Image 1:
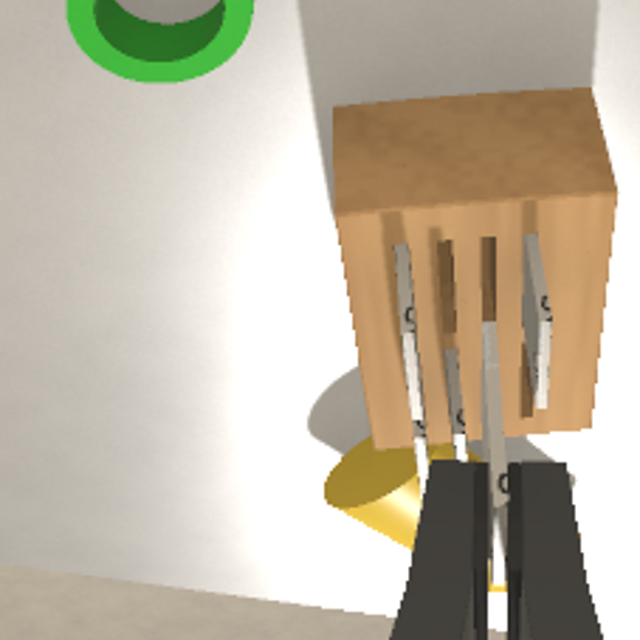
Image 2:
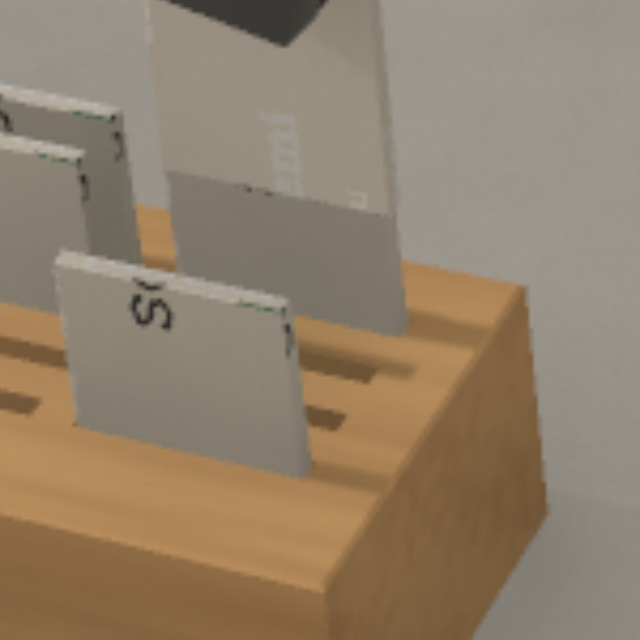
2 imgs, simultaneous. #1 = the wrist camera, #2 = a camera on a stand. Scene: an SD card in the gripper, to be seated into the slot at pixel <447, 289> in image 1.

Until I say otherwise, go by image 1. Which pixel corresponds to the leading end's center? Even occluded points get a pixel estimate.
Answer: (488, 369)

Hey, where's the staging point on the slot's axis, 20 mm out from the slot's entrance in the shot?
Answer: (456, 378)

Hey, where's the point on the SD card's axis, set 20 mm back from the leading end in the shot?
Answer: (495, 477)

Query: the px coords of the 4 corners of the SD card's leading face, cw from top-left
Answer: (481, 321), (496, 320), (493, 413), (480, 413)

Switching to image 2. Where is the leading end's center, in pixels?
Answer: (280, 187)

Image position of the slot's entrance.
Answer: (260, 350)

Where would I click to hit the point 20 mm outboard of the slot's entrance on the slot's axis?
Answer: (239, 182)

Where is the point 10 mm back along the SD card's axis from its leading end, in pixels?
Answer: (270, 96)

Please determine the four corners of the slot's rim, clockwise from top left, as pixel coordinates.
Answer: (154, 317), (380, 367), (368, 384), (142, 333)

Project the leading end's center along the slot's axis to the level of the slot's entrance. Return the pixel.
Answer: (305, 396)

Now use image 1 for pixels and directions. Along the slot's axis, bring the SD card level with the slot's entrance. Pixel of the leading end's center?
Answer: (473, 258)

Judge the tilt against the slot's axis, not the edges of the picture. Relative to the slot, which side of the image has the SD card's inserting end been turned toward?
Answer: Right

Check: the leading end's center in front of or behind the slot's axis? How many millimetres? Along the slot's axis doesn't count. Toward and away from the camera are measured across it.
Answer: 7.0 mm in front

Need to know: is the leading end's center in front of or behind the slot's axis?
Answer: in front

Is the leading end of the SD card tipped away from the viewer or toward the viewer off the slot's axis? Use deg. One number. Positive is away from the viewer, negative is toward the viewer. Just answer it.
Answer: -1

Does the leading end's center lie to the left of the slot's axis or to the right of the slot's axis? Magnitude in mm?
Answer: 5.1 mm right

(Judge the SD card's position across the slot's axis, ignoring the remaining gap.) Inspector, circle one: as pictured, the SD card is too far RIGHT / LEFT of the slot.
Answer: Right

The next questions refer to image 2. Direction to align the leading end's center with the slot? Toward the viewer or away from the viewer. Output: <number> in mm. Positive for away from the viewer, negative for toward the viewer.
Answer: 7.8
